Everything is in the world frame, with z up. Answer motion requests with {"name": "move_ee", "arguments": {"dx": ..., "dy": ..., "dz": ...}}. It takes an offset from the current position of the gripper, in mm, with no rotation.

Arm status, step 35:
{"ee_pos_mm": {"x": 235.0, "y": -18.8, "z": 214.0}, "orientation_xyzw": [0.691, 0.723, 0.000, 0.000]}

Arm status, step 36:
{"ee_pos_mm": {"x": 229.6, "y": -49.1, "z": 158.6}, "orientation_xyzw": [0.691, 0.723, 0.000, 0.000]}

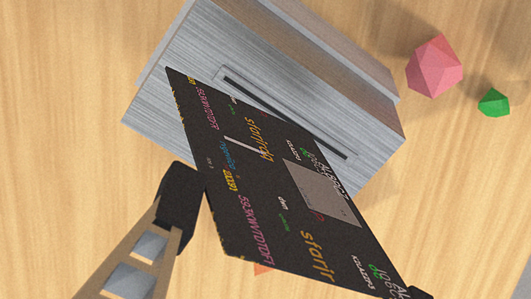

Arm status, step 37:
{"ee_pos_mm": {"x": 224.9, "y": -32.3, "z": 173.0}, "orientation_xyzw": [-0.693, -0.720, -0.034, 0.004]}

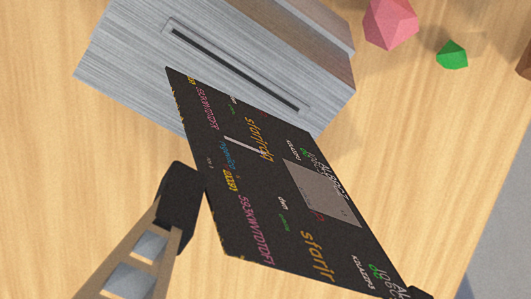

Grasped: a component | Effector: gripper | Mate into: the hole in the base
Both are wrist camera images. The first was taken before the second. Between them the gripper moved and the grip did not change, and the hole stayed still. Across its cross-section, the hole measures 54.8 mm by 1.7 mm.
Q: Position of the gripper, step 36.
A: {"x": 229.6, "y": -49.1, "z": 158.6}
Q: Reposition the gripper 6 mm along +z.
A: {"name": "move_ee", "arguments": {"dx": 0.0, "dy": 0.0, "dz": 6.0}}
